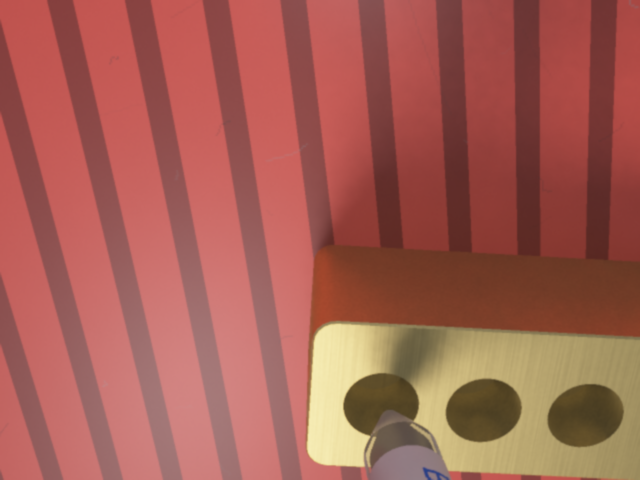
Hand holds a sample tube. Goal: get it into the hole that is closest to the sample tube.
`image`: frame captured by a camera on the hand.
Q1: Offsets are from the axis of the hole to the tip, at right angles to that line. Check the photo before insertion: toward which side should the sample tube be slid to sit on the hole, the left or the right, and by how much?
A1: The left, 2 mm
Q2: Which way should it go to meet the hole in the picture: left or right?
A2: Left
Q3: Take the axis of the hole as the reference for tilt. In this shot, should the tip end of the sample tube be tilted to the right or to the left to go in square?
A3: It should be tilted to the right.
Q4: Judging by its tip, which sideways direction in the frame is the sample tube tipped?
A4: Left
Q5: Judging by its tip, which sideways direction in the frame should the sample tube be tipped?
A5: Right
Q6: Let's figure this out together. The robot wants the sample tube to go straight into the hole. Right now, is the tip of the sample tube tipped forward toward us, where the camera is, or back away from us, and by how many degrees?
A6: Back away from us, 3 degrees.
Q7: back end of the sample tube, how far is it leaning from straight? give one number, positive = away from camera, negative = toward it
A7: -3°
